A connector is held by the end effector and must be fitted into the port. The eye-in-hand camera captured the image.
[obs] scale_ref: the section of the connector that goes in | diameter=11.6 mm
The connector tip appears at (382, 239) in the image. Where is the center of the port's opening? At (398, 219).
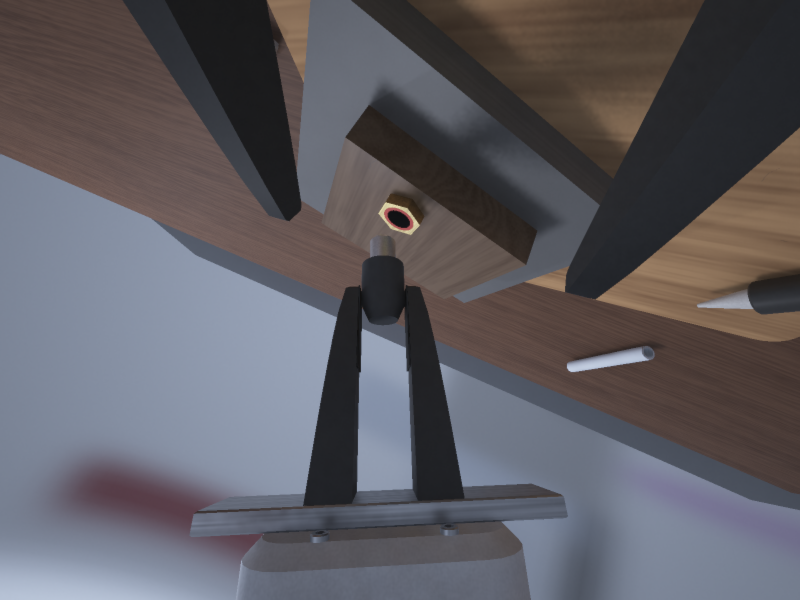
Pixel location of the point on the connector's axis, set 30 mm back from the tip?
(383, 299)
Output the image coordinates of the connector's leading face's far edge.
(380, 244)
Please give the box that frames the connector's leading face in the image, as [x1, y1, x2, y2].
[373, 234, 391, 244]
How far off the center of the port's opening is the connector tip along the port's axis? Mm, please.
15.5 mm
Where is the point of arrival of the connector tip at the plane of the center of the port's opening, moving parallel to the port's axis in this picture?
(396, 214)
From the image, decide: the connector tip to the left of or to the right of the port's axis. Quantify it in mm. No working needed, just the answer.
left, 1.9 mm
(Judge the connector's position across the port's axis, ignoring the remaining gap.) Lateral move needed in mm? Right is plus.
1.9 mm
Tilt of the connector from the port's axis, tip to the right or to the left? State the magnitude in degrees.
left, 24°
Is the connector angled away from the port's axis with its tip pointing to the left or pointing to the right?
left
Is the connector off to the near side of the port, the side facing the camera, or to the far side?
near
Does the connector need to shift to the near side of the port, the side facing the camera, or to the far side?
far
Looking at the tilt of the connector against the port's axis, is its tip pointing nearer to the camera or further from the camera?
further
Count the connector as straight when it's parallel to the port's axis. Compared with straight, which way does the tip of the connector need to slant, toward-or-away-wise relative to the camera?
Toward the camera
